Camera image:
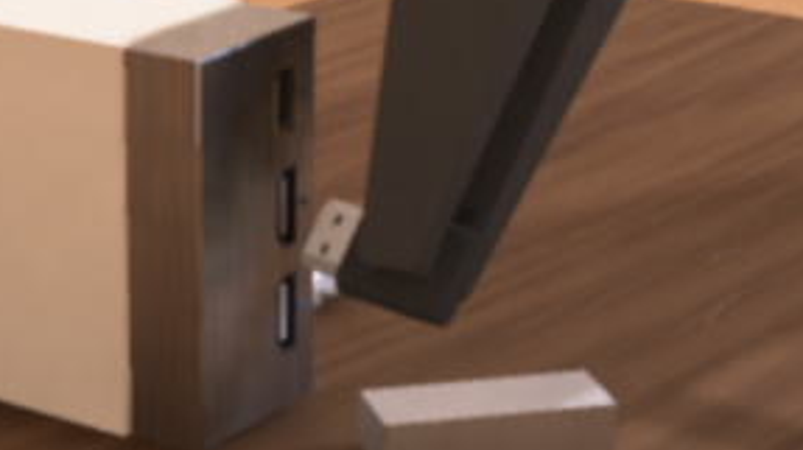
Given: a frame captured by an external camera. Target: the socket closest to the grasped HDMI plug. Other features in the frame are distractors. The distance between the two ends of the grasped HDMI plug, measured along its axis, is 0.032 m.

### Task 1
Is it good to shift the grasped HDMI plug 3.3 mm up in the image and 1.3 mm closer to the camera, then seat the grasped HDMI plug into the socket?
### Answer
Not yet. Tilt the grasped HDMI plug's rear end 5.5° up in the image and 2.2° closer to the camera, pivoting on its tip. Roll it 37.1° counterclockwise, as seen from its rear end. Then make that move, and slide it straight in.
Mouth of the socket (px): [286, 207]
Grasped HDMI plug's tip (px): [317, 232]
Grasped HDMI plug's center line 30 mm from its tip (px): [453, 278]
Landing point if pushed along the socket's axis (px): [286, 225]
